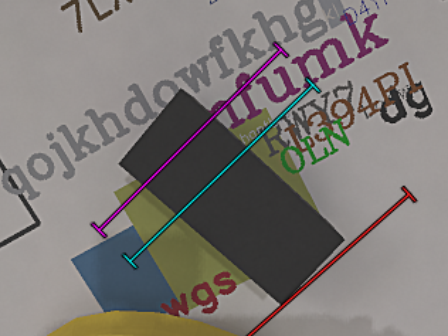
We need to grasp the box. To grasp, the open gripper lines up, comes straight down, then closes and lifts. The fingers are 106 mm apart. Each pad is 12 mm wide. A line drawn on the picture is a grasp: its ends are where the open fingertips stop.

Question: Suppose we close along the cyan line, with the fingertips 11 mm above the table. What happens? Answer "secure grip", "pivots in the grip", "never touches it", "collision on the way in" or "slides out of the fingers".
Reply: secure grip
